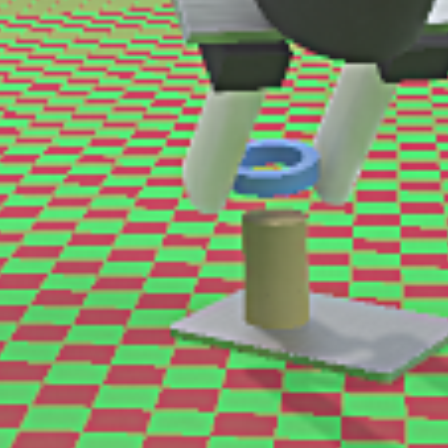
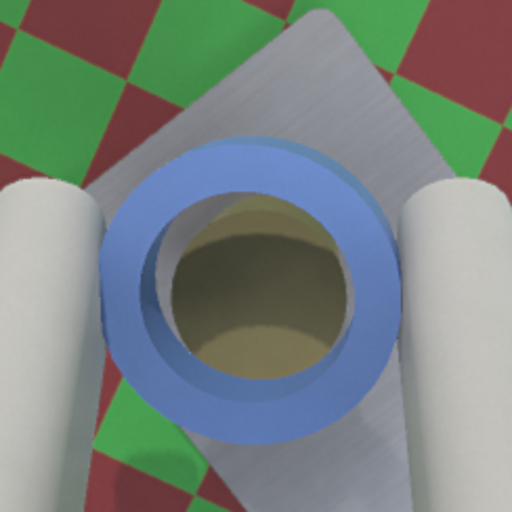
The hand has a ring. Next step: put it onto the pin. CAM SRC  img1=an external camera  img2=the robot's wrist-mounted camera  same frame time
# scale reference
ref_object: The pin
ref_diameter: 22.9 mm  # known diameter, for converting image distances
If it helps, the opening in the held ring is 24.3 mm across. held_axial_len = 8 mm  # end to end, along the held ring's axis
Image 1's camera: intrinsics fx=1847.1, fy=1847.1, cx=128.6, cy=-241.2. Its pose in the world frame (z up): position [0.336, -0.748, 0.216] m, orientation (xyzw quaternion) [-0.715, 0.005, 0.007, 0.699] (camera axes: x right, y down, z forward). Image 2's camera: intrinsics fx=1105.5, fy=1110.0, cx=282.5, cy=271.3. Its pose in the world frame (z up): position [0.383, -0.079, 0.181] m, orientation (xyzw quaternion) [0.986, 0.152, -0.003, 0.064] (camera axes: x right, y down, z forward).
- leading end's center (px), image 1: (270, 178)
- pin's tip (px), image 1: (274, 216)
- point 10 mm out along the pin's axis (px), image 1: (274, 187)
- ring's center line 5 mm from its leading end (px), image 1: (270, 164)
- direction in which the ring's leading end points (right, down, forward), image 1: [0.08, 0.98, 0.16]
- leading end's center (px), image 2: (256, 282)
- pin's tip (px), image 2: (258, 298)
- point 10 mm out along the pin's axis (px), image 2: (254, 310)
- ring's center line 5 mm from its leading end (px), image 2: (249, 292)
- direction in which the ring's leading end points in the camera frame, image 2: [0.12, -0.24, 0.96]
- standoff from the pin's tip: 12.5 mm
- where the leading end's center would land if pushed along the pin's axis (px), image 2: (260, 269)
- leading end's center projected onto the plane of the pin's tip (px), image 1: (271, 213)
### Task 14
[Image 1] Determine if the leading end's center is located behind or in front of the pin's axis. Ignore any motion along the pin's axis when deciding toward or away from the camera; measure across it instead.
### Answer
behind
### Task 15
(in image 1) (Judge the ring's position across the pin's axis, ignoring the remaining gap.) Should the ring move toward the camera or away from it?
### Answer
toward
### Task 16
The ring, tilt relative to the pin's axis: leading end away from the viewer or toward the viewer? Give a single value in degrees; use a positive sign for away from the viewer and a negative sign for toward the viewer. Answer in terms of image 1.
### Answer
8
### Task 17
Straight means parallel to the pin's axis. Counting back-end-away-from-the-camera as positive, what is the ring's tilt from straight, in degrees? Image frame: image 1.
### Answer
-8 degrees
